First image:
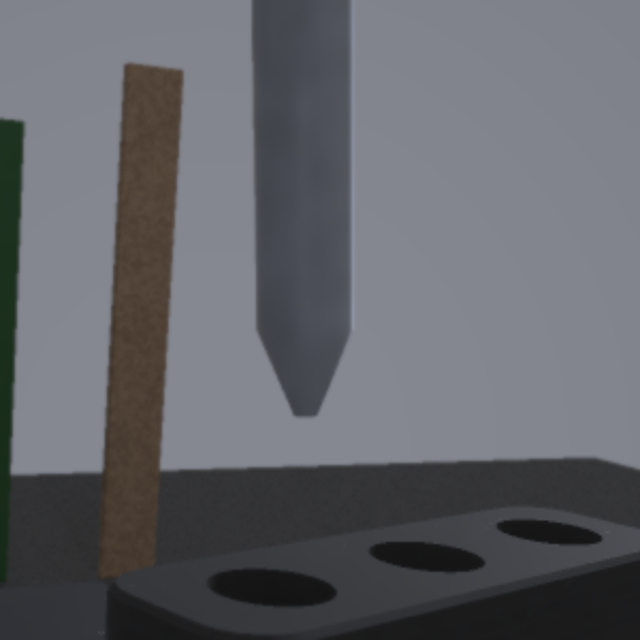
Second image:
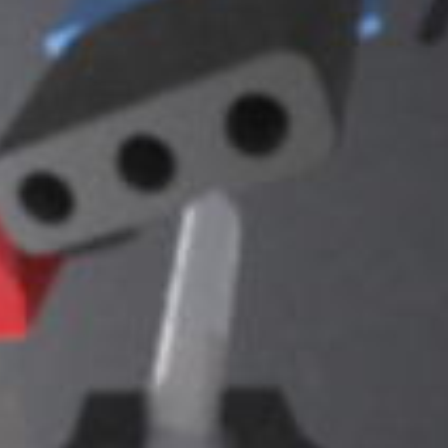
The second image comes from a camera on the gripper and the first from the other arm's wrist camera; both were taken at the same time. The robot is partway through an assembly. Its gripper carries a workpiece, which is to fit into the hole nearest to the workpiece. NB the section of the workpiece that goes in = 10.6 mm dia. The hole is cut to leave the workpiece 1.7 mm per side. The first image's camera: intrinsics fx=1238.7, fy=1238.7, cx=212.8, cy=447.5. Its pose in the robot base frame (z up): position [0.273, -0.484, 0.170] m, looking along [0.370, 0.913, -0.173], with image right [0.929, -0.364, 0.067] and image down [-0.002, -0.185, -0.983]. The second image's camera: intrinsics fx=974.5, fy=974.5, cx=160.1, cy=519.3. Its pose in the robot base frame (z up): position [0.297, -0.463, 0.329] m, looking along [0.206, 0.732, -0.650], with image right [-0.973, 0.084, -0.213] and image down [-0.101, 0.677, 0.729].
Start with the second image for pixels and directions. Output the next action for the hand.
Tilt the workpiece's tail end 5.3 deg left and 2.5 deg away from the camera, pivoting on its leading end. Shift the workpiece 3 mm right and 8 mm toward the camera. Then guide it straight in.
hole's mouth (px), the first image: (271, 586)
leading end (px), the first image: (305, 415)
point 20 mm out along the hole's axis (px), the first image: (285, 402)
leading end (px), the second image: (216, 196)
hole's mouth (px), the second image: (256, 125)
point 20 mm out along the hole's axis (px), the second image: (241, 173)
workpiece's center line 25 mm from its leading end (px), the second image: (206, 264)
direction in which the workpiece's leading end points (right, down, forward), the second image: [0.11, -0.73, 0.68]
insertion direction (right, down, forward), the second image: [0.21, -0.73, 0.65]
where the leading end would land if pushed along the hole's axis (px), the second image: (231, 154)
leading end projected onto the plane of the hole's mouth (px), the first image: (293, 568)
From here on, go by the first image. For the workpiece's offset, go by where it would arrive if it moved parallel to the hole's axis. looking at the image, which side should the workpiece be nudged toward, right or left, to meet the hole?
left
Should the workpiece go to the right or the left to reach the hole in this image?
The left
